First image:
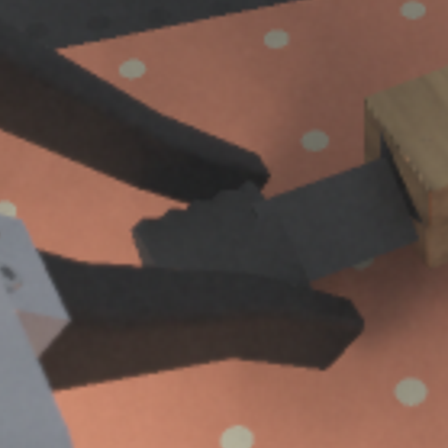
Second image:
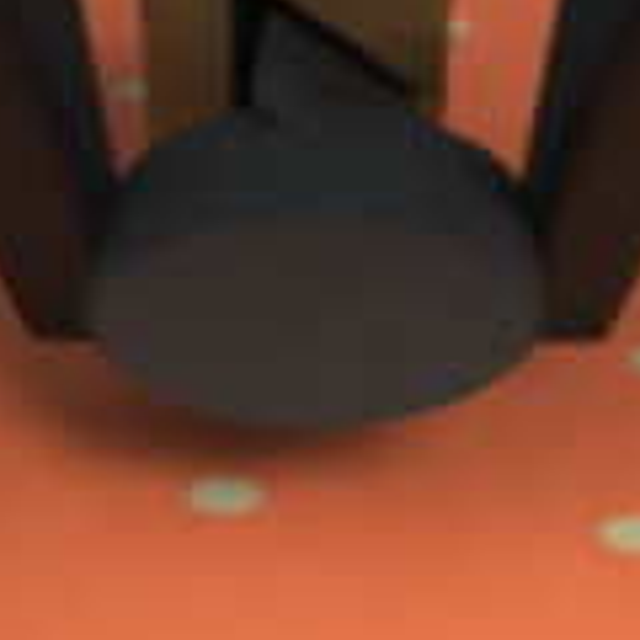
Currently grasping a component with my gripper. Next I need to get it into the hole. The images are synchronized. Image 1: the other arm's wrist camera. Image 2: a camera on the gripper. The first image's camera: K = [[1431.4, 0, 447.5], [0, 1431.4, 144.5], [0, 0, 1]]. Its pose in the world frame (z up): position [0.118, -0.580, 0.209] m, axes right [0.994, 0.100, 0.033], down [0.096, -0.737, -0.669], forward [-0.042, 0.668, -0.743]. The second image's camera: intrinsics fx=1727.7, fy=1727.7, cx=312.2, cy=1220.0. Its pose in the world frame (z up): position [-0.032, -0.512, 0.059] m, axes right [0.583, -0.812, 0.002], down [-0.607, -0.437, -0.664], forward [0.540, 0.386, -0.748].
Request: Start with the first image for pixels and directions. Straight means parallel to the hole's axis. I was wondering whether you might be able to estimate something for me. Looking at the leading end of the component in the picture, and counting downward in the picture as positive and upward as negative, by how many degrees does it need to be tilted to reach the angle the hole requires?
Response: -2.0°
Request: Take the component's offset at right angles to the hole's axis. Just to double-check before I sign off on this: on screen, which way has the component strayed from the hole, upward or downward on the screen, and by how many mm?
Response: Downward, 3.2 mm
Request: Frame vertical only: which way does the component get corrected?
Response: Toward the top
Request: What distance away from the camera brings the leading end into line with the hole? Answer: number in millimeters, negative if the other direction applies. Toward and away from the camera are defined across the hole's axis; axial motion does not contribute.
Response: 0.0
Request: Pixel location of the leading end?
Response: (396, 203)
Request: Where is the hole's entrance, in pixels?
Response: (395, 184)
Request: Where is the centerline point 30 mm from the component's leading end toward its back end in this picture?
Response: (238, 261)
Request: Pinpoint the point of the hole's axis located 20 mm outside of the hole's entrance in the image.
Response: (292, 226)
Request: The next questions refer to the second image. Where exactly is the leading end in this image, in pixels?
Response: (327, 122)
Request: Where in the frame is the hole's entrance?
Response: (295, 91)
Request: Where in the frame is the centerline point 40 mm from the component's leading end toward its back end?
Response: (312, 304)
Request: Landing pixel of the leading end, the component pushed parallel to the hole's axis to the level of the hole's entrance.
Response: (327, 118)
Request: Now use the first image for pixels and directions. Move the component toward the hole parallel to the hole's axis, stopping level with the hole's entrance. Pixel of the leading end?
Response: (401, 201)
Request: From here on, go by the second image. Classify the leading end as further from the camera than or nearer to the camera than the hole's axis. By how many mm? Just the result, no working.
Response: further, 1.8 mm
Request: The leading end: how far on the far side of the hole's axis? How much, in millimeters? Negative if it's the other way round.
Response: 1.8
